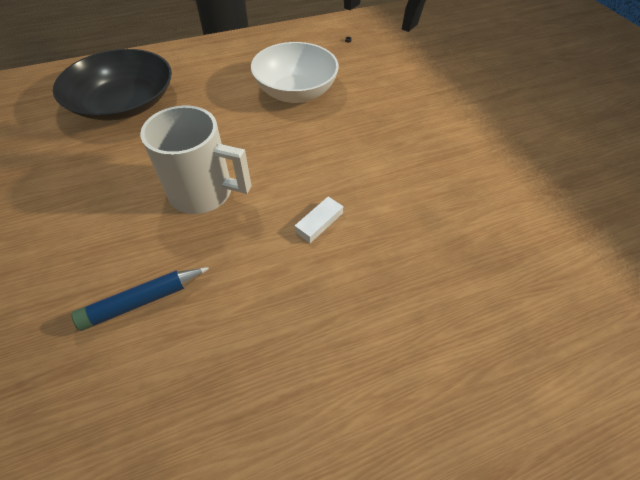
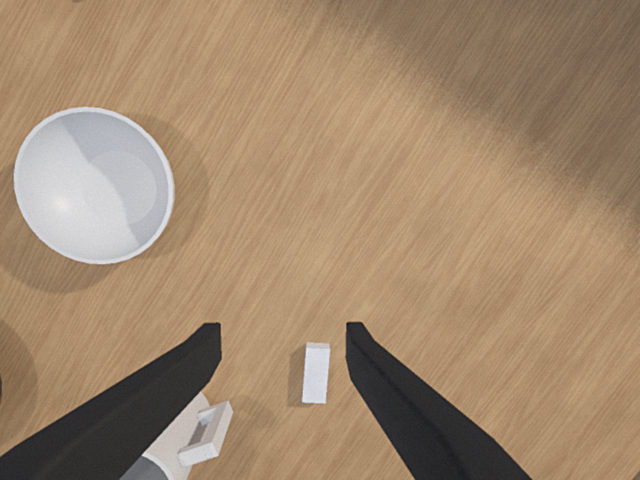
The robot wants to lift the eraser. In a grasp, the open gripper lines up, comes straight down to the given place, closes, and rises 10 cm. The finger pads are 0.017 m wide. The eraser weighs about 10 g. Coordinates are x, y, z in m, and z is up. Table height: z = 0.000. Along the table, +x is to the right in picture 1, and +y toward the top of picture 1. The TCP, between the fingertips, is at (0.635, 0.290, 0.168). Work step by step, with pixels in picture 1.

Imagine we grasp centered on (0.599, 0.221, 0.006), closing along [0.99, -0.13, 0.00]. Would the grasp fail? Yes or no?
Open fingertips: (308, 198) and (355, 203)
Their height above the table: 0.006 m
Way in: clear.
The fingers overlap it by 0.005 m from their tips.
They meet a corner or a slope.
That's too steep for friction to hold.
Answer: Yes
